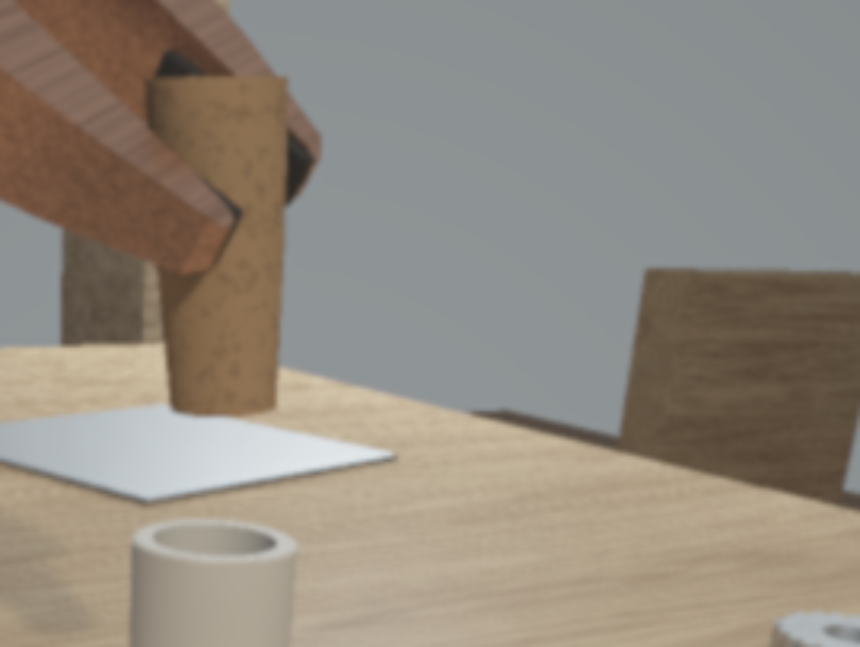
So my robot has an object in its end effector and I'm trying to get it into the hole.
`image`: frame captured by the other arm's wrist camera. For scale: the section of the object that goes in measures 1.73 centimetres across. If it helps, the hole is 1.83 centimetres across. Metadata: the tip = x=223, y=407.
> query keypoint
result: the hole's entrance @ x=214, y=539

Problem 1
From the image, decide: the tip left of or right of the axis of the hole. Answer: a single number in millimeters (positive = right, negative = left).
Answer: 0.3
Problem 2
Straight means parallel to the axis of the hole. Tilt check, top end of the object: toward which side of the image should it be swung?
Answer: Right
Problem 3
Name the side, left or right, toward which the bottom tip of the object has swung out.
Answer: right
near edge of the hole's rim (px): x=214, y=555
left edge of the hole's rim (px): x=152, y=536
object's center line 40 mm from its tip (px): x=216, y=92
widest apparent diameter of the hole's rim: 125 px
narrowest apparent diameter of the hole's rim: 31 px
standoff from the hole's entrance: 19.3 mm
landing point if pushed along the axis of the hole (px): x=216, y=541
